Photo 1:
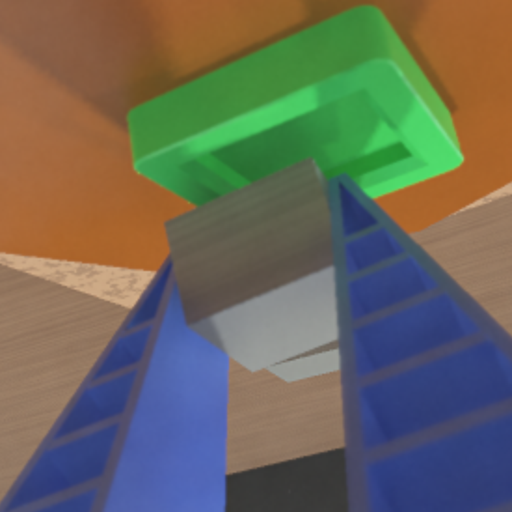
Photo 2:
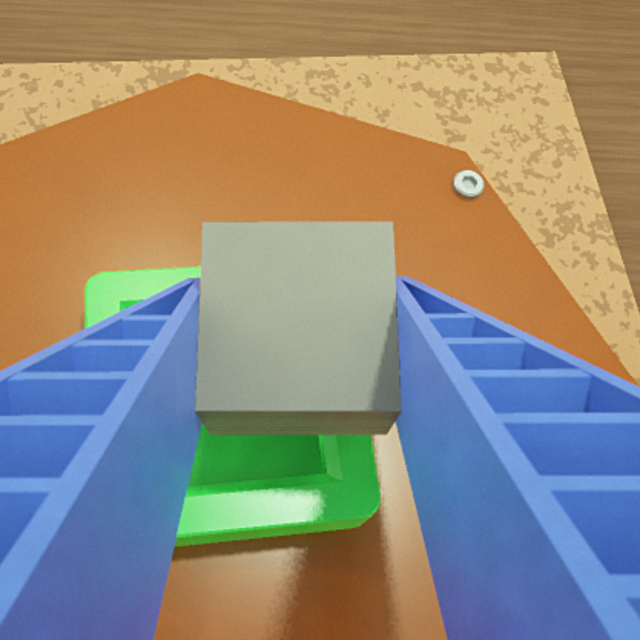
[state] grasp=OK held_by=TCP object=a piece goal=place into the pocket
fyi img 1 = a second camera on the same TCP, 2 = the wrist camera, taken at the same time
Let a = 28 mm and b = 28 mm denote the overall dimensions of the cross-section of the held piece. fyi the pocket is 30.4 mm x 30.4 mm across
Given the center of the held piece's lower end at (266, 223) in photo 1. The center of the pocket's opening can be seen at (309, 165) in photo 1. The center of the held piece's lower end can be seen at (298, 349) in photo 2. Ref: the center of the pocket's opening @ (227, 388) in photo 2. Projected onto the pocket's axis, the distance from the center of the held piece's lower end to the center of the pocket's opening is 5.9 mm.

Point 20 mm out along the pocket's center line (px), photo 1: (332, 270)
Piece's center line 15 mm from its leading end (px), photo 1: (286, 295)
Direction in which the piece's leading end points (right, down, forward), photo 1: [-0.23, -0.82, 0.52]
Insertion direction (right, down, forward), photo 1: [-0.17, -0.90, 0.40]
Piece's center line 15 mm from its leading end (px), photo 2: (297, 323)
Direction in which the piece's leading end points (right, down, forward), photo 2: [0.01, 0.33, 0.94]
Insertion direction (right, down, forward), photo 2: [-0.10, 0.43, 0.90]
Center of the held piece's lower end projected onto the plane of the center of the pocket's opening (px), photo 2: (294, 362)
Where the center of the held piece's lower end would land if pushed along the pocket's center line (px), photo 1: (260, 194)
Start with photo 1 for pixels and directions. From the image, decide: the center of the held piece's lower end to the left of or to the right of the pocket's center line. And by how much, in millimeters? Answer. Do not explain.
9.7 mm left
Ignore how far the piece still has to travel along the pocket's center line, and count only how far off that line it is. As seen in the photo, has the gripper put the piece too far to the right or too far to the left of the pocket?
It has put it too far to the left.
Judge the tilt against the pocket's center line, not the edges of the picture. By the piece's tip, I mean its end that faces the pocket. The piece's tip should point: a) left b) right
b
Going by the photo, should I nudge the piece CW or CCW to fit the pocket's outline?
Nudge it 6° CCW.
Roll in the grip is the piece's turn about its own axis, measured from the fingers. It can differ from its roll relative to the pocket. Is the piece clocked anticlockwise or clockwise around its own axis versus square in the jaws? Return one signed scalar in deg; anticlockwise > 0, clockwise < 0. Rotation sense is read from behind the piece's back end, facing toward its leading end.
0
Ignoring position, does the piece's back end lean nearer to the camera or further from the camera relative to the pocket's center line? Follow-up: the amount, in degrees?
7° nearer
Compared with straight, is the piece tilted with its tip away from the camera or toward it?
It's tilted with its tip away from the camera.
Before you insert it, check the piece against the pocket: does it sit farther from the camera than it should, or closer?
Farther
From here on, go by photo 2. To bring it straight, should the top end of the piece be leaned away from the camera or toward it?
Lean it 7 degrees away from the camera.
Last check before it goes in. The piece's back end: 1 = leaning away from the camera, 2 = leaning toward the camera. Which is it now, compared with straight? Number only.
2
